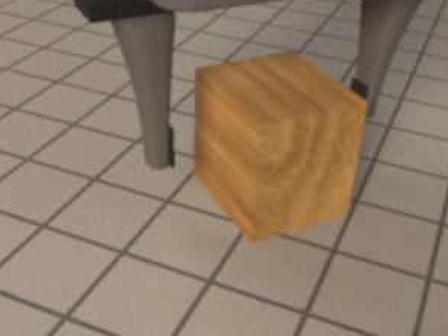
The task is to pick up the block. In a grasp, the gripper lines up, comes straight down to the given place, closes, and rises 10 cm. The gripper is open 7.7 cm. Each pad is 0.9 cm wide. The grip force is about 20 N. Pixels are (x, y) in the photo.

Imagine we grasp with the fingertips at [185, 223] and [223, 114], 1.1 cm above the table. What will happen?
It slips out as the fingers close.
